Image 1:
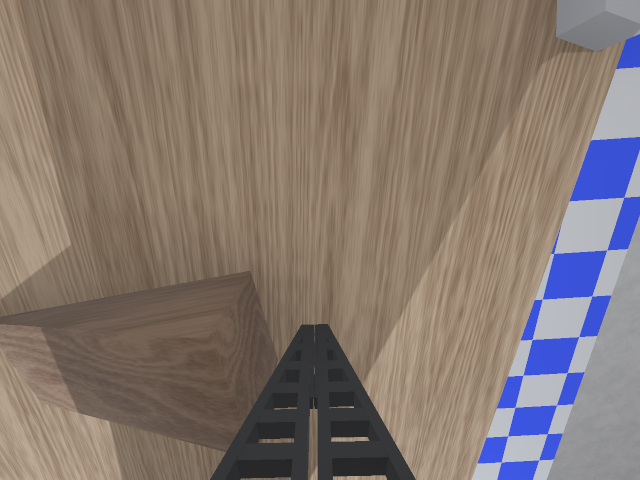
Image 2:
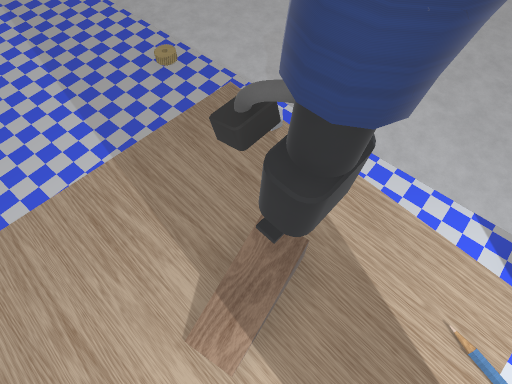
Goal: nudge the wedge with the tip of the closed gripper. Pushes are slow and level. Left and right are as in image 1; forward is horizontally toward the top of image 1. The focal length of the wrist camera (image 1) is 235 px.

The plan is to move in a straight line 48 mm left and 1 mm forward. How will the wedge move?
It slides, and turns counterclockwise by about 10° (seen from above).

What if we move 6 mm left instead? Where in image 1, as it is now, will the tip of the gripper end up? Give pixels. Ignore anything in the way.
(298, 329)
